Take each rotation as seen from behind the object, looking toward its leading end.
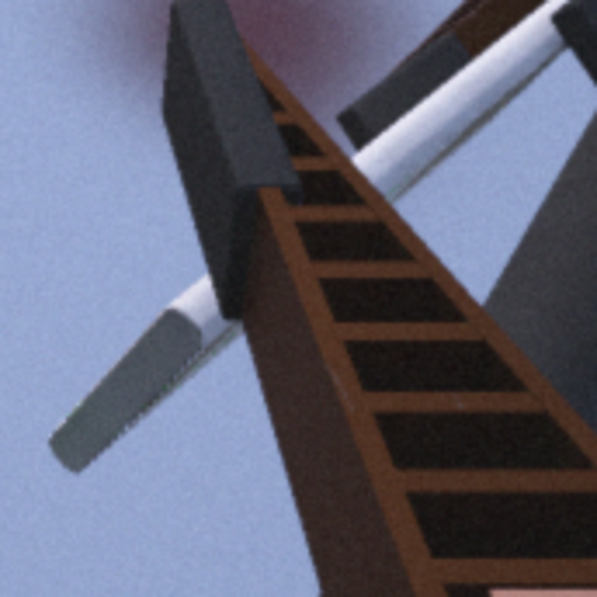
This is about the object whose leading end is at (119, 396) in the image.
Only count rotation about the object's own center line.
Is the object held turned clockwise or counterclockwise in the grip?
Clockwise
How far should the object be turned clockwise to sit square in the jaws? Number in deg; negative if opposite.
-16
